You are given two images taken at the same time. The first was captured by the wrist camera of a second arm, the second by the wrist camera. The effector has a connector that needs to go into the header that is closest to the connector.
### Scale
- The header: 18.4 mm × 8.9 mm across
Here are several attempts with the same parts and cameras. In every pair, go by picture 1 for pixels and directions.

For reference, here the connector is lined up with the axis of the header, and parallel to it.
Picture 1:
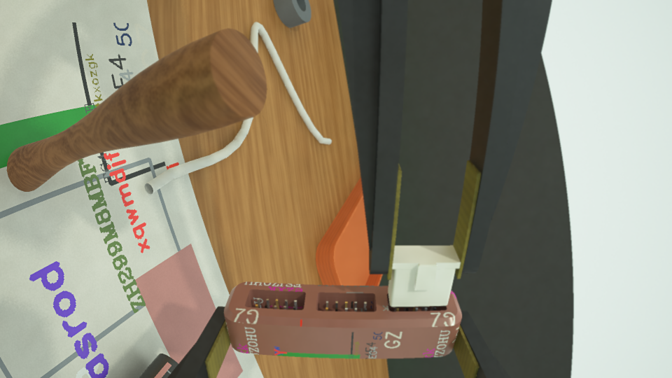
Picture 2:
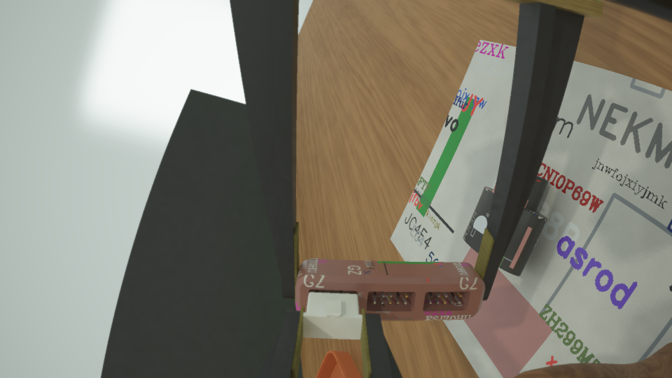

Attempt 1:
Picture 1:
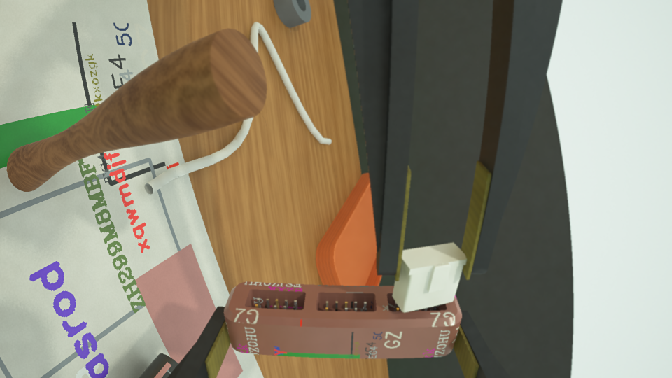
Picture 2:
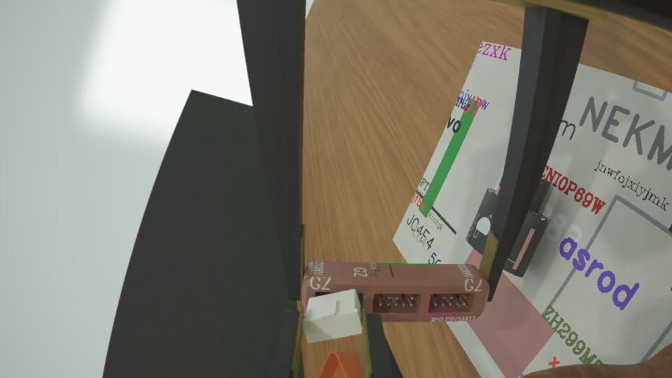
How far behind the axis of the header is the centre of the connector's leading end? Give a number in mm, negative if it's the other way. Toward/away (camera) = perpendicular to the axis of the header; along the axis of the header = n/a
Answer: -0.5
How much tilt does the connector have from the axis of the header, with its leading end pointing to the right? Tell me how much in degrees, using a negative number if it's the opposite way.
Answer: -3
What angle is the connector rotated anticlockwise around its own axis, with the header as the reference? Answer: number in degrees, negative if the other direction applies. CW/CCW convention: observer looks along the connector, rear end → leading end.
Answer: +18
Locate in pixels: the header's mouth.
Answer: (416, 301)
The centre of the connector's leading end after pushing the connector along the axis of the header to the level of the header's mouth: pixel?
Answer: (422, 303)
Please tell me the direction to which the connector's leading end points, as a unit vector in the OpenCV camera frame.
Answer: [-0.05, 0.91, 0.42]
